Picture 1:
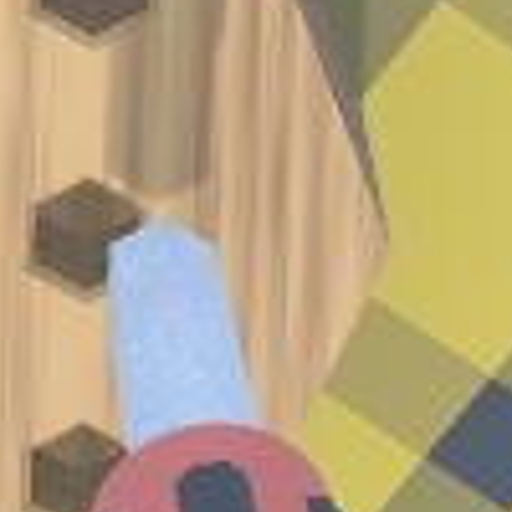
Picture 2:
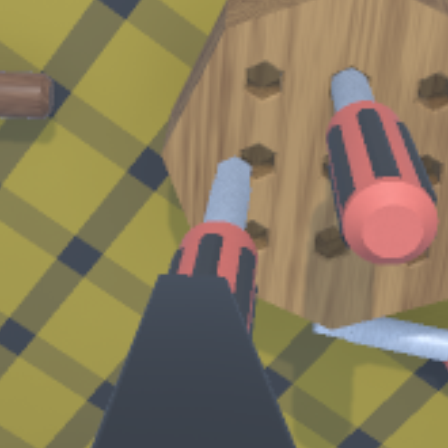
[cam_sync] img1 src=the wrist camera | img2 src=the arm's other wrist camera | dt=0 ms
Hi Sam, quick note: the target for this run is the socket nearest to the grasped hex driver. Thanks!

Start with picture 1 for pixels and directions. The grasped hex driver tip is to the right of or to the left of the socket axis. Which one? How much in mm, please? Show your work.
Leading end at (159, 269), socket at (87, 238)
Gap along the axis ≈ 6.1 mm
Pushed straight in, it lands at (158, 237)
Its miss has a component of 71.0 px right
Scale that way ≈ 12.69 px/mm
Offset = 71.0 / 12.69 = 5.6 mm
=> Right, 5.6 mm
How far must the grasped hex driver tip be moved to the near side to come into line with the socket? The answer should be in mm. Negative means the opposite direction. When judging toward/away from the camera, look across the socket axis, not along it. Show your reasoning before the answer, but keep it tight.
Picture 1: leading end at (159, 269), socket at (87, 238)
Picture 2: leading end at (234, 172), socket at (257, 163)
Let g be the gap along the axis, d the offset away from picture 1's camera, and s the offset to the right in picture 1
s ≈ 5.6 mm
In picture 1 it looks 2.3 mm out along the axis: 0.39 g + 0.92 d - 0.03 s = 2.3
In picture 2 it looks 2.1 mm out along the axis: 0.39 g - 0.92 d - 0.05 s = 2.1
Solving: g = 6.2 mm, d = 0.0 mm
=> 0.0
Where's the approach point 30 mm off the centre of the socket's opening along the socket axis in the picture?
(84, 407)
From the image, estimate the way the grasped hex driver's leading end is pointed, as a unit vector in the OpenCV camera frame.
[-0.12, -0.37, 0.92]
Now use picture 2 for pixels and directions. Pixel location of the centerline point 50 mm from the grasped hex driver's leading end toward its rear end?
(214, 273)
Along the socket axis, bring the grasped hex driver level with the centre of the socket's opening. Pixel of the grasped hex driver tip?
(235, 162)
